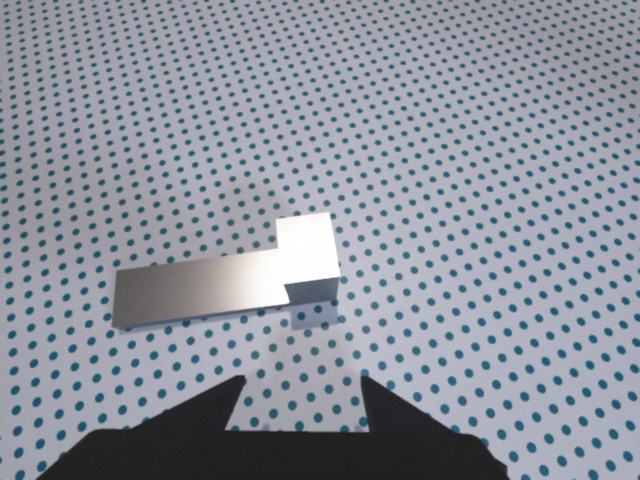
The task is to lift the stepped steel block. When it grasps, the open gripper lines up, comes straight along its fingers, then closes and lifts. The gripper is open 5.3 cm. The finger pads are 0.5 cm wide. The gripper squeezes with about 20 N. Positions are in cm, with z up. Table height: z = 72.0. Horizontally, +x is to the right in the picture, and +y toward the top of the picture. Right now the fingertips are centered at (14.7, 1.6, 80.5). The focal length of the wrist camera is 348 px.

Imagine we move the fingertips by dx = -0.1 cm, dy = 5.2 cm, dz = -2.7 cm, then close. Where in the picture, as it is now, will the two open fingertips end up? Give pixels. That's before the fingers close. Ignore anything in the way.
(260, 285) and (350, 286)

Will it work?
No.

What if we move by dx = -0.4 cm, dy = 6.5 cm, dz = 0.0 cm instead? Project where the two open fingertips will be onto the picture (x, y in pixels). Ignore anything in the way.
(246, 247) and (346, 247)

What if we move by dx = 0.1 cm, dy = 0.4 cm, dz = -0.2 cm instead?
(248, 370) and (361, 371)

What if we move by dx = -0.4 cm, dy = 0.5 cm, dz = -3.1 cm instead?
(249, 370) and (346, 371)

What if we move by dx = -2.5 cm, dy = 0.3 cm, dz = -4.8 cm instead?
(220, 375) and (310, 376)

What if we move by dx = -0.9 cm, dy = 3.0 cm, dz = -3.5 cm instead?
(246, 324) and (337, 325)

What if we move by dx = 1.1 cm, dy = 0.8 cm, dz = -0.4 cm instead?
(270, 360) and (381, 361)

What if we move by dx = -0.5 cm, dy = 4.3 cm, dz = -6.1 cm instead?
(262, 311) and (341, 312)
